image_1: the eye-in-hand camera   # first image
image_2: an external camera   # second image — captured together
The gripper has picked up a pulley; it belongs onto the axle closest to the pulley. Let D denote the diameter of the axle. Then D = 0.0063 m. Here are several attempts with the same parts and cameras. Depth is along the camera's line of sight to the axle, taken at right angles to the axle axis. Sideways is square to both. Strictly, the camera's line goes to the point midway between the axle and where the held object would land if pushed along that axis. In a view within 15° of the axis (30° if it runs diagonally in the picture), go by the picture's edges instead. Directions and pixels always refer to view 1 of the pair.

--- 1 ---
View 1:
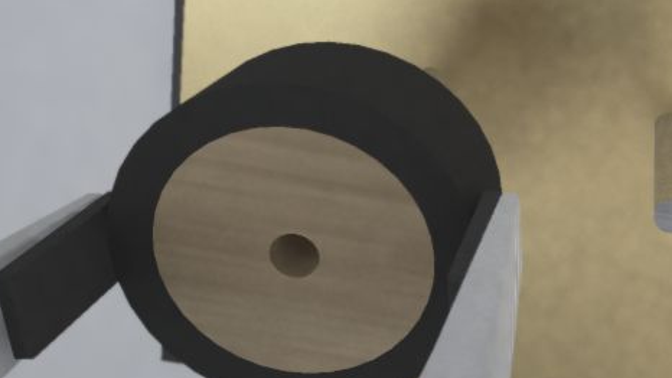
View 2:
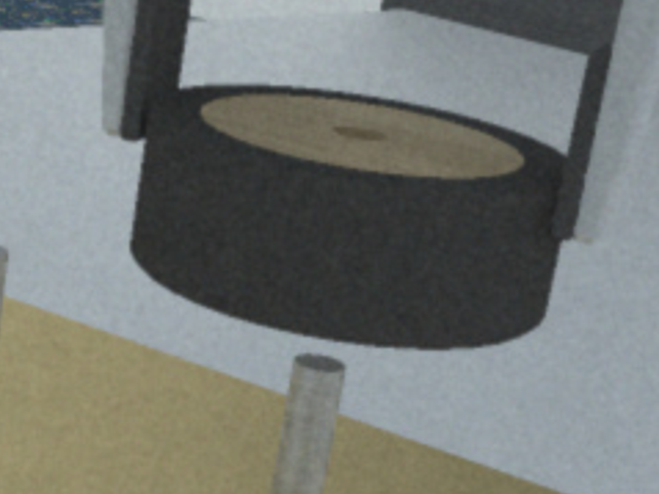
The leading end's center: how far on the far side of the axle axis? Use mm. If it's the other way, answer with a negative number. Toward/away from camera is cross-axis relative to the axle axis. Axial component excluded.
0.0
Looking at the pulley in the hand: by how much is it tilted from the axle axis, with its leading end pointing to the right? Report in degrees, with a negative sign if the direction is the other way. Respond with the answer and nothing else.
0.0

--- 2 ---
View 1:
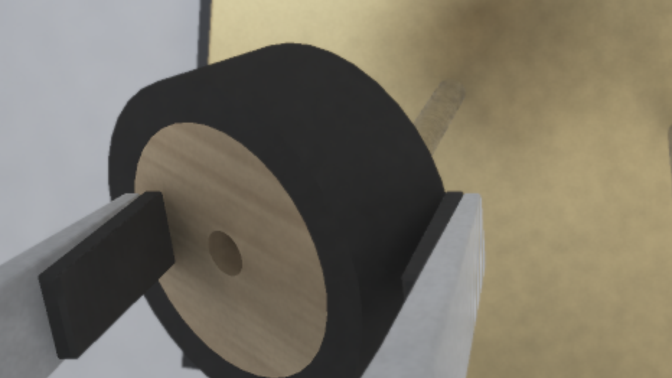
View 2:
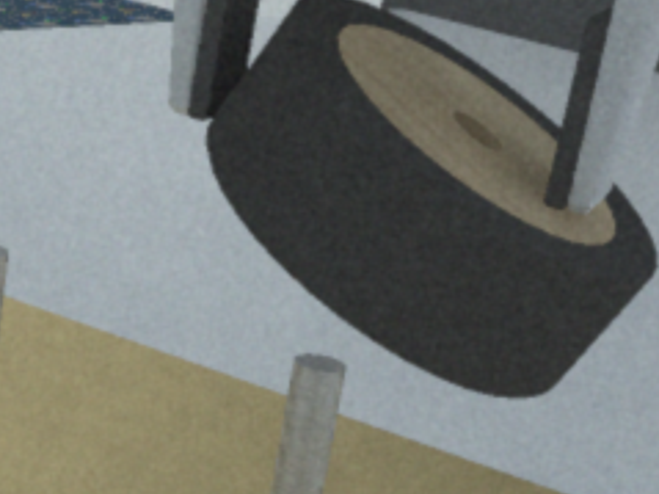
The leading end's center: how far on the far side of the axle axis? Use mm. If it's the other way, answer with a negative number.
0.0
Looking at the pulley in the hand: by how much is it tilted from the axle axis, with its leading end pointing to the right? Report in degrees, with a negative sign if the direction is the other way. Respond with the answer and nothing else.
22.0

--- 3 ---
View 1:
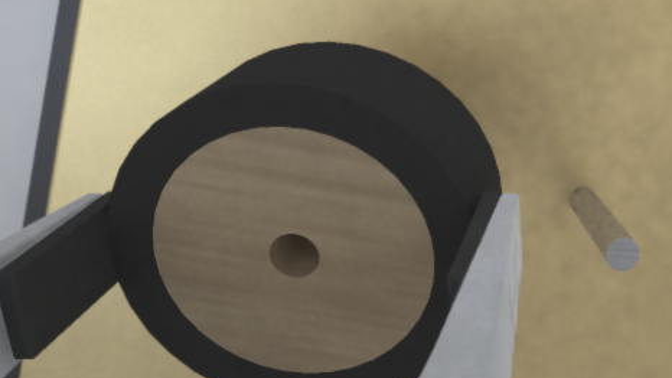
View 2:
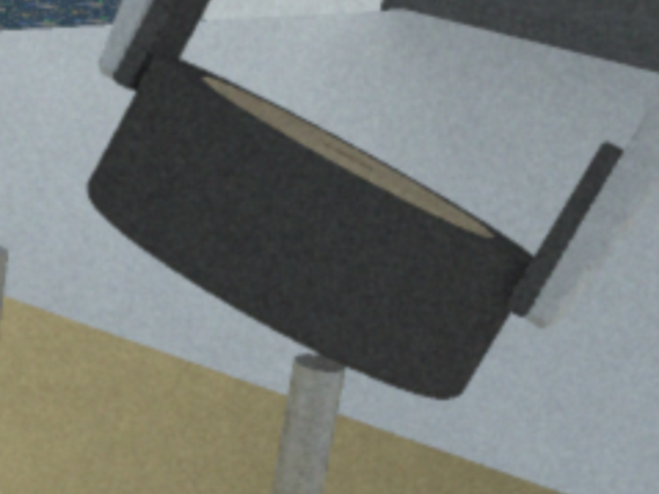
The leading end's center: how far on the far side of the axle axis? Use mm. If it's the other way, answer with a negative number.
-10.0
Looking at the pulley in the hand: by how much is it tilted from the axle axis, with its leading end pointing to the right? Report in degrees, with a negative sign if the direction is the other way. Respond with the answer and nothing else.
10.4

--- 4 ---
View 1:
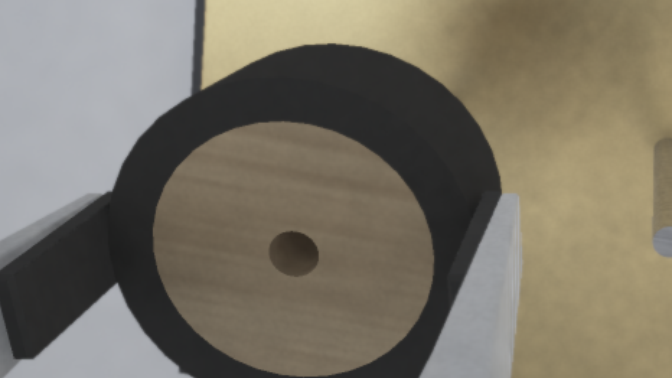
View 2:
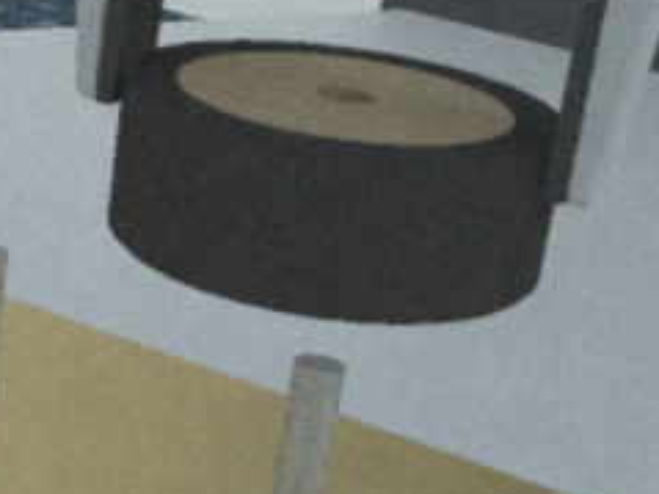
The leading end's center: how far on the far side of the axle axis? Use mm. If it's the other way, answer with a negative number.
-6.2
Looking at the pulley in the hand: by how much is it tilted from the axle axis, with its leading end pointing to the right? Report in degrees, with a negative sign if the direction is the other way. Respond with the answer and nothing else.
2.1
